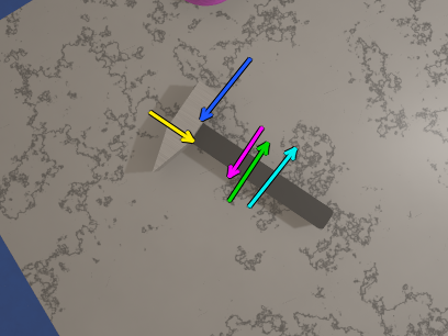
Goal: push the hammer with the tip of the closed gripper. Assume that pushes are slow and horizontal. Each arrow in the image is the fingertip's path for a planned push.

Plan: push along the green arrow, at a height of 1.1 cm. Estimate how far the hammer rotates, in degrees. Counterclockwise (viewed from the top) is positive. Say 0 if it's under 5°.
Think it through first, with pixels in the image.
The push goes from [229, 200] to [267, 143].
In the image, it goes mostly up.
The center of mass is at [195, 127].
The push's line passes right of the center of mass.
Pushing up, right of the center of mass, turns it counterclockwise.
Answer: 38
